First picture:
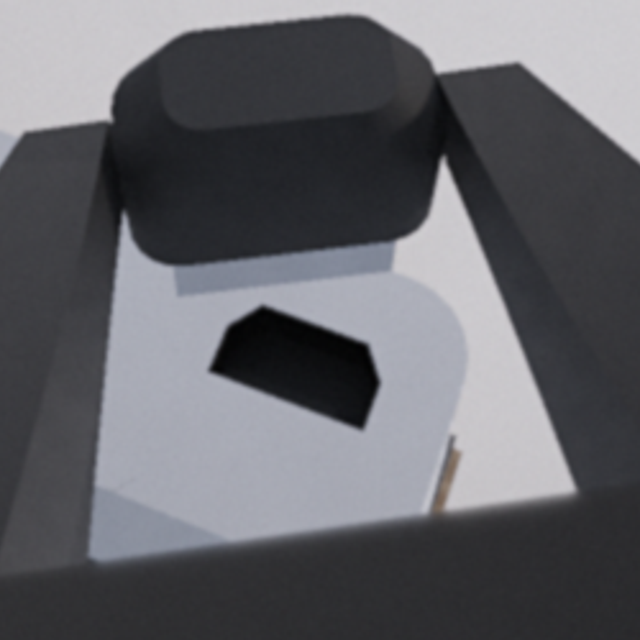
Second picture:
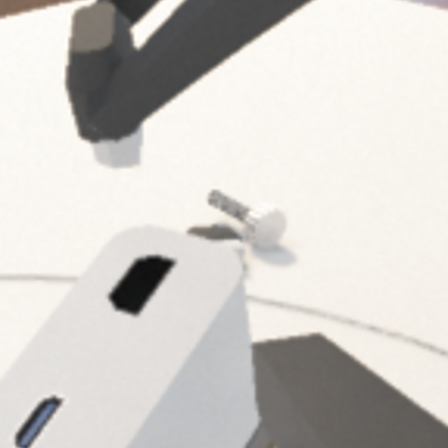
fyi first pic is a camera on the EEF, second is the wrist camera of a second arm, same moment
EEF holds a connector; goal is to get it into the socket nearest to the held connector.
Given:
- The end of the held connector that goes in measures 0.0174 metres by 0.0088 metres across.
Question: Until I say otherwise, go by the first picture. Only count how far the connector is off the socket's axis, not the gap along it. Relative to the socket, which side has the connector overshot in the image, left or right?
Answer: Left
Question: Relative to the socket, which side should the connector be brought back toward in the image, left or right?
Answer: Right
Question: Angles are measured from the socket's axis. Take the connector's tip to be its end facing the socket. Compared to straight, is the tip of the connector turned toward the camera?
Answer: Yes
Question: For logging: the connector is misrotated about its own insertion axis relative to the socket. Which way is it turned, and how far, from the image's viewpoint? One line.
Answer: counterclockwise 29 degrees
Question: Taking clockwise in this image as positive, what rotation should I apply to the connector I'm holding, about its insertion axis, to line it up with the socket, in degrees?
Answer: +29°
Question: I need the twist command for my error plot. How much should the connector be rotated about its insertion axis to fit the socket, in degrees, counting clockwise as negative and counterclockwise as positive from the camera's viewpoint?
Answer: -29°
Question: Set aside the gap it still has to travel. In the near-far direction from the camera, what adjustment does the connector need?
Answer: Move it farther from the camera.
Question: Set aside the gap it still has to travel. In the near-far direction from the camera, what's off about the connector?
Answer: It's too near the camera.
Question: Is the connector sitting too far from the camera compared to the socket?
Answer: No
